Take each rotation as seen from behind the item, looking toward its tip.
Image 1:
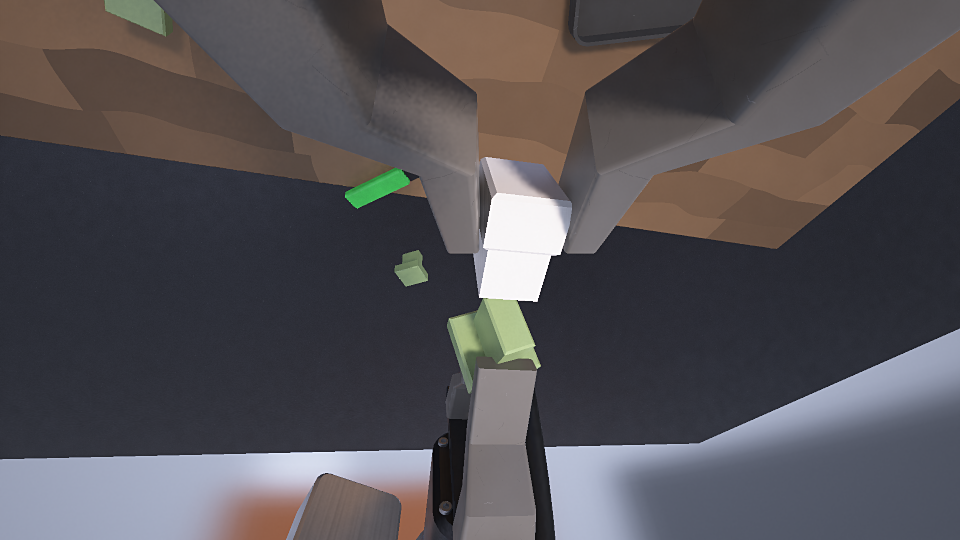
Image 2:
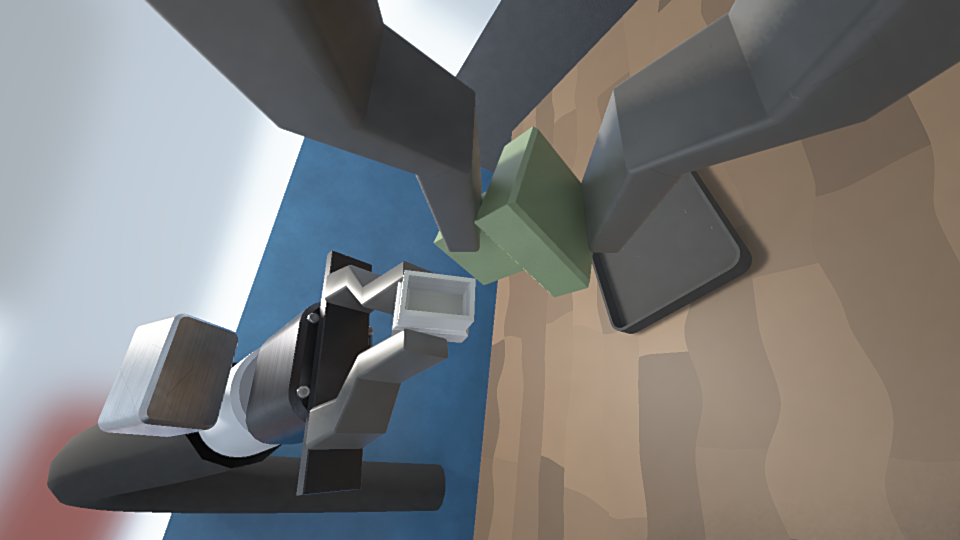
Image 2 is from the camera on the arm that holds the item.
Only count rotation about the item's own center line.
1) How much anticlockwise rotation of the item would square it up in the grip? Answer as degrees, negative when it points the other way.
19
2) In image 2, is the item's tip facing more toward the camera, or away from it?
away
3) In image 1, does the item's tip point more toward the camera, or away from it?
toward
